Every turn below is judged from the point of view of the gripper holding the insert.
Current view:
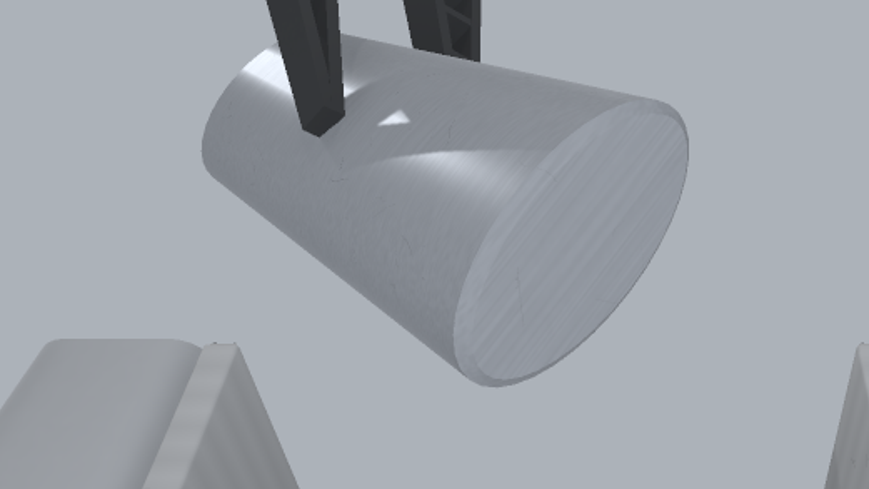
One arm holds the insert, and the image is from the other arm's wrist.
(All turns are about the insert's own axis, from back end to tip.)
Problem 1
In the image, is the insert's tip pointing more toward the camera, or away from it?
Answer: toward
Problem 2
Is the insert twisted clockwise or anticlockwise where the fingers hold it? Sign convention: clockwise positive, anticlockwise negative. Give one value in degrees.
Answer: -17.3
